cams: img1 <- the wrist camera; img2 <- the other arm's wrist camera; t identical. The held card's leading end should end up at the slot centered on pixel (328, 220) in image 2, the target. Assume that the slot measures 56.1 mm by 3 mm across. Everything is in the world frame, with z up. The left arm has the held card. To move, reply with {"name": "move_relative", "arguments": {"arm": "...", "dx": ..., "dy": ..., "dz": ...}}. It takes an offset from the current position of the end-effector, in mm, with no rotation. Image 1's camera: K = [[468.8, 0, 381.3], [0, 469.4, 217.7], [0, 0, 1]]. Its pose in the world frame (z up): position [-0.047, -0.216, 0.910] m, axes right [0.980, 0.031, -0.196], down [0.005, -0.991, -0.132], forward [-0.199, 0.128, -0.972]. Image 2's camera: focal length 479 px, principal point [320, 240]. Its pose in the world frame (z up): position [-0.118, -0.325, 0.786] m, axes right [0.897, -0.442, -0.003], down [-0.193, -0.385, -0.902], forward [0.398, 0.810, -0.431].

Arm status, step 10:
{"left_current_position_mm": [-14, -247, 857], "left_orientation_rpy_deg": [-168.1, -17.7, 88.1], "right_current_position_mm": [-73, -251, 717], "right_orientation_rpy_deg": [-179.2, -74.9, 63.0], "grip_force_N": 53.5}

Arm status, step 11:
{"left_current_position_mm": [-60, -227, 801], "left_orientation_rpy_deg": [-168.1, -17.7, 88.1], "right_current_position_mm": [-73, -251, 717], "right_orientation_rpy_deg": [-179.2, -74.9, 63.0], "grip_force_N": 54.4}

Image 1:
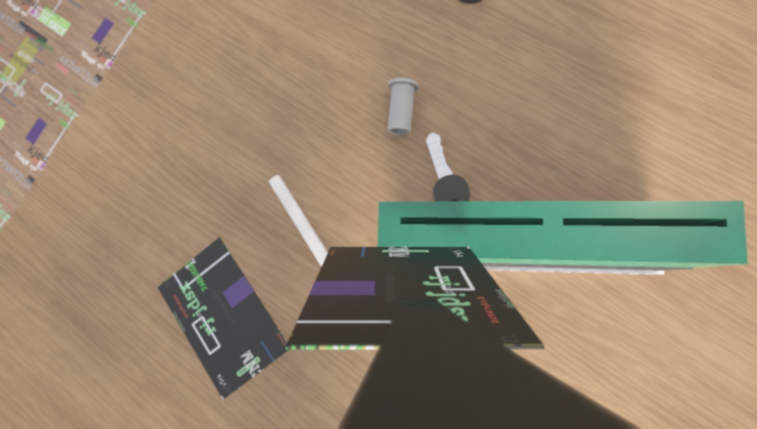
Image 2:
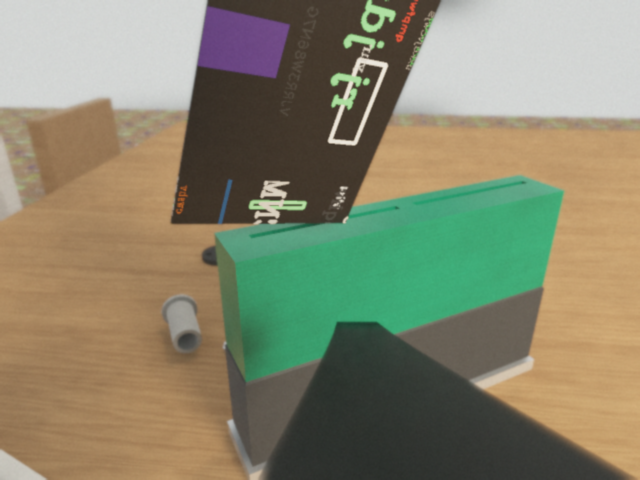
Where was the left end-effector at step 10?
[-14, -247, 857]
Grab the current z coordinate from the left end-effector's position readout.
801 mm
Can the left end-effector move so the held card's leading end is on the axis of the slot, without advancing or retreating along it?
{"name": "move_relative", "arguments": {"arm": "left", "dx": 27, "dy": 12, "dz": 0}}
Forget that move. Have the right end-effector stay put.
{"name": "move_relative", "arguments": {"arm": "right", "dx": 0, "dy": 0, "dz": 0}}
